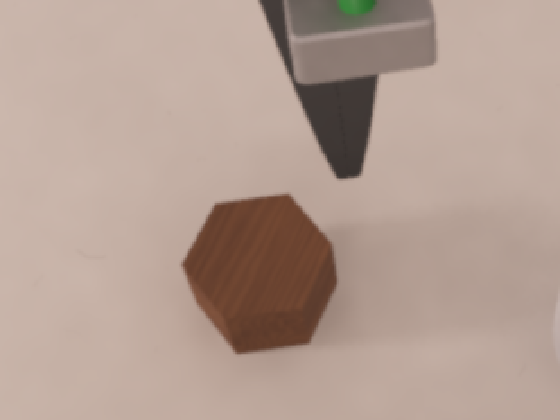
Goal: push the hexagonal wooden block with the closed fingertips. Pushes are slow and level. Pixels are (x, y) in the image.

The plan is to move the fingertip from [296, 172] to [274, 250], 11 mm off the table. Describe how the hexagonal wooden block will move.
It slides along with almost no turn.
